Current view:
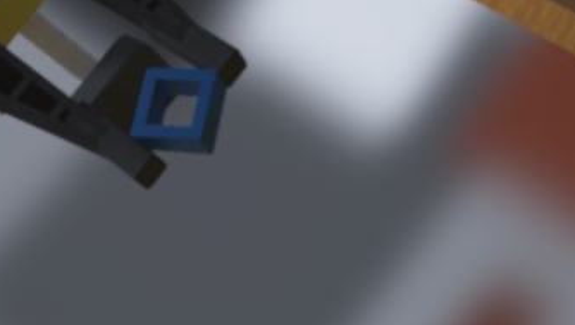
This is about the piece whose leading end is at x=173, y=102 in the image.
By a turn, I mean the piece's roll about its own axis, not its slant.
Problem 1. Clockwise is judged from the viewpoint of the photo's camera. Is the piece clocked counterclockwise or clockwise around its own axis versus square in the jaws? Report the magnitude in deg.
29° counterclockwise

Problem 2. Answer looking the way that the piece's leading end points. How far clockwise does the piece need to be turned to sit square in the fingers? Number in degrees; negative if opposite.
-29
